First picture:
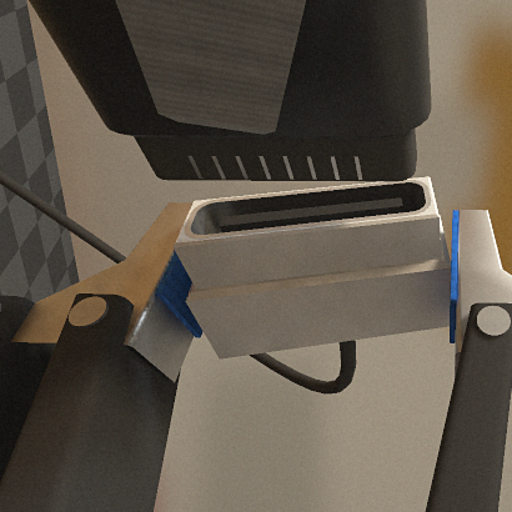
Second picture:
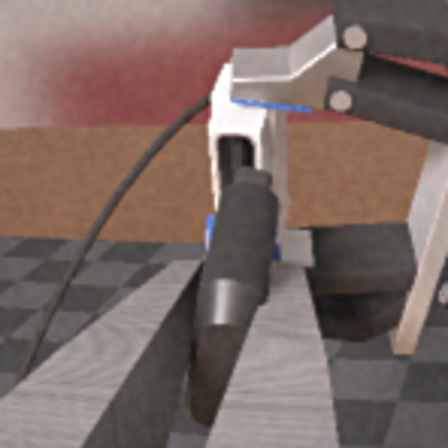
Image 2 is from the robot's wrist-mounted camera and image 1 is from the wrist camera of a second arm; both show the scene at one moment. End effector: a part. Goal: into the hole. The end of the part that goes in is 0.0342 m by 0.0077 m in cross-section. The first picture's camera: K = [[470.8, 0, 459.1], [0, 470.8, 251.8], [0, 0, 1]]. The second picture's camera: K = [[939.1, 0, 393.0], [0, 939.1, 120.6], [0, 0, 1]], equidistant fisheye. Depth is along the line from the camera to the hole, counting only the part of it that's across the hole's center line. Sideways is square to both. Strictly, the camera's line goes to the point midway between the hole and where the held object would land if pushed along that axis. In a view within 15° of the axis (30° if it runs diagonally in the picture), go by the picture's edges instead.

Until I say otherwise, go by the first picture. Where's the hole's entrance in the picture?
x=312, y=207
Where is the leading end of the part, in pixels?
x=289, y=164
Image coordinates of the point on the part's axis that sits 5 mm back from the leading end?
x=279, y=131
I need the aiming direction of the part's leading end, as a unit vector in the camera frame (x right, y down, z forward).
[0.00, 0.69, 0.72]
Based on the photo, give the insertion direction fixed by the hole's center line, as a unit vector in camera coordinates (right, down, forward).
[0.01, 0.75, 0.67]
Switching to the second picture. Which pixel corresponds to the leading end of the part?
x=244, y=230
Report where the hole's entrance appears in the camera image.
x=238, y=199
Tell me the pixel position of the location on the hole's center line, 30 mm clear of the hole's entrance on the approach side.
x=209, y=291
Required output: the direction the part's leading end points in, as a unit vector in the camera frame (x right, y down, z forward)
[-0.01, -0.54, 0.84]
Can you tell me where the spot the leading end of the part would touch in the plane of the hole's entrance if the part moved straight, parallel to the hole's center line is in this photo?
x=252, y=203
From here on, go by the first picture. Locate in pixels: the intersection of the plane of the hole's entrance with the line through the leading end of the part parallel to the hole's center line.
x=305, y=220
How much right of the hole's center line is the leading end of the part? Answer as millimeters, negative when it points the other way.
-1
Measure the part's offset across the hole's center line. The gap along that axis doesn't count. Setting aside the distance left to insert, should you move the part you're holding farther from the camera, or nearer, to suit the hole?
Farther
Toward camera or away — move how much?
3 mm away from the camera.
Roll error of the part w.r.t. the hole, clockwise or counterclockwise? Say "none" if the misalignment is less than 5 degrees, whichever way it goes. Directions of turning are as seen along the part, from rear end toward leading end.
Clockwise
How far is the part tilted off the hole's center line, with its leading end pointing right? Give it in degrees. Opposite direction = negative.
1
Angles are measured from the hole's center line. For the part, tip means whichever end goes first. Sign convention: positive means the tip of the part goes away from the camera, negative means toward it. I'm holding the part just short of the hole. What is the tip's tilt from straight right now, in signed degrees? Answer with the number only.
4
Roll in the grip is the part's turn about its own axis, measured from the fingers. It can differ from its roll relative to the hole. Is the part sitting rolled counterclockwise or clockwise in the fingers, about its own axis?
Clockwise
